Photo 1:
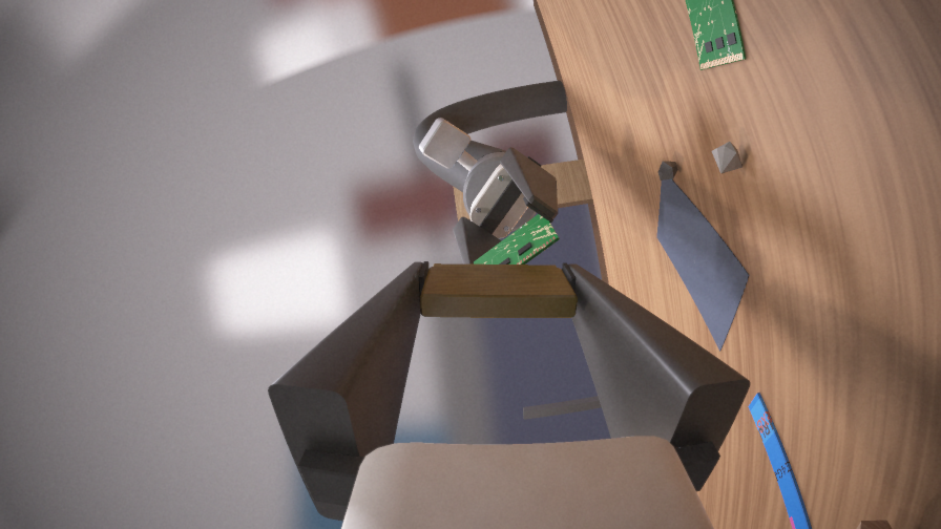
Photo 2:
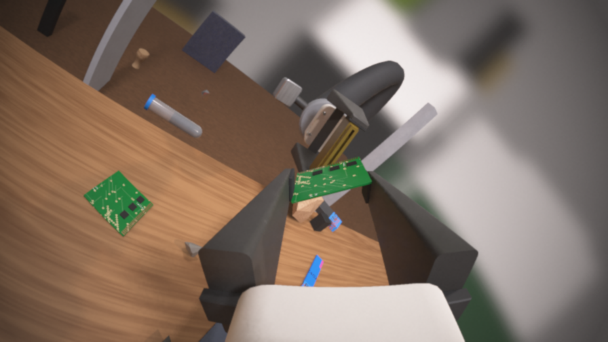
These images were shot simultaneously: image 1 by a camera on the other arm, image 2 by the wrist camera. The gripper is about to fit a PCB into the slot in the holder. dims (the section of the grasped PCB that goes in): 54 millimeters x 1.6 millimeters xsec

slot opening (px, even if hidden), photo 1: (495, 271)
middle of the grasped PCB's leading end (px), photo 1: (514, 270)
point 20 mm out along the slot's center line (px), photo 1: (493, 257)
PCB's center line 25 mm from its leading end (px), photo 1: (511, 253)
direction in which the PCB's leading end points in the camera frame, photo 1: [-0.04, 0.37, -0.93]
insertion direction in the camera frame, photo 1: [-0.01, 0.35, -0.94]
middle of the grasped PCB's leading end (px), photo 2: (328, 165)
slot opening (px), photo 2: (334, 156)
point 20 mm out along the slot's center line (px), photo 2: (337, 164)
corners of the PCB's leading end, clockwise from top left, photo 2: (298, 172), (358, 156), (358, 158), (298, 174)
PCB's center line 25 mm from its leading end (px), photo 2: (329, 176)
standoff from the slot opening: 1.1 mm
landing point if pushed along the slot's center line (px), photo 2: (328, 165)
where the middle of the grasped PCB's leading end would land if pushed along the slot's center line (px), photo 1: (514, 271)
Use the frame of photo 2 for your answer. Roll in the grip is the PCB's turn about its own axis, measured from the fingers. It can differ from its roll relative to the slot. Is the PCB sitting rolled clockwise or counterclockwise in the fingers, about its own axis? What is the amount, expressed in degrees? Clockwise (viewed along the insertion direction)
17 degrees counterclockwise
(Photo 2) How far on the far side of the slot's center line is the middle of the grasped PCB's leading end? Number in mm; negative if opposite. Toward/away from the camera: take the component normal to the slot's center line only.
5.9
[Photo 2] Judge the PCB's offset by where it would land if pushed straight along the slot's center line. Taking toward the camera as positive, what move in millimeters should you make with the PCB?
5.9 mm
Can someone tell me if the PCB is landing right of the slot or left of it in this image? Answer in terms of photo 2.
It's landing left of it.
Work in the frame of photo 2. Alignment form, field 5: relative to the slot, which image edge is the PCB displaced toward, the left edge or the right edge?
Left edge
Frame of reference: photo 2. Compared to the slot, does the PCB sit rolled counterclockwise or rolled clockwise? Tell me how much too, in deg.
40 degrees clockwise
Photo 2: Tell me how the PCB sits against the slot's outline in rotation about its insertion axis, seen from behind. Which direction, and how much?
Clockwise, 40 degrees
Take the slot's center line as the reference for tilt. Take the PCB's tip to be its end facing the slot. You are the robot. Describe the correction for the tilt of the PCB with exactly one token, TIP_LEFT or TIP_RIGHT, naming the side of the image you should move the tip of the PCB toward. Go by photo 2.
TIP_LEFT
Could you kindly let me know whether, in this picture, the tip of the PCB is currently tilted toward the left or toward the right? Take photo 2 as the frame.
The tip is tilted toward the right.
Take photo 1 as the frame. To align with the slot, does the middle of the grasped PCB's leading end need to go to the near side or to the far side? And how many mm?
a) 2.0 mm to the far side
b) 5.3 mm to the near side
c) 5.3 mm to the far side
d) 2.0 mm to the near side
d
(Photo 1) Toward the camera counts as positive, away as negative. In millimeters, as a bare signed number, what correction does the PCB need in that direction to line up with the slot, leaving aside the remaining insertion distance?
2.0
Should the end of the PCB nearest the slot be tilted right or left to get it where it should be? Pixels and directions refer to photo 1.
right
